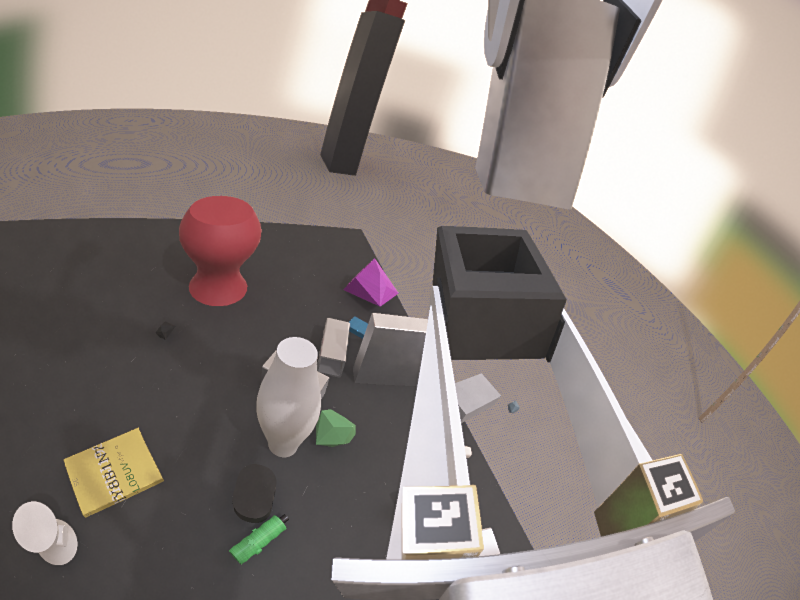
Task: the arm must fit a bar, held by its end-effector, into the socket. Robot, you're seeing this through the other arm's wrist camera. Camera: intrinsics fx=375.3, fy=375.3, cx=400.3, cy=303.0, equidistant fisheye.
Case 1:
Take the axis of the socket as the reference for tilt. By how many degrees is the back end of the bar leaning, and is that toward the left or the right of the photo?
4°, toward the right.
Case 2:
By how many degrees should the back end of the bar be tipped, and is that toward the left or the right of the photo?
4°, toward the left.
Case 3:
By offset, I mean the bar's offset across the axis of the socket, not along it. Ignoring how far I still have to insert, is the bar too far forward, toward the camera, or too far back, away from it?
It's too far forward.
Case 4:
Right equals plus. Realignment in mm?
-4.6 mm
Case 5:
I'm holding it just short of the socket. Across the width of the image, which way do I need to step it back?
To the left.
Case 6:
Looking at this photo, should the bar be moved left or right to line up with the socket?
It should be moved left.
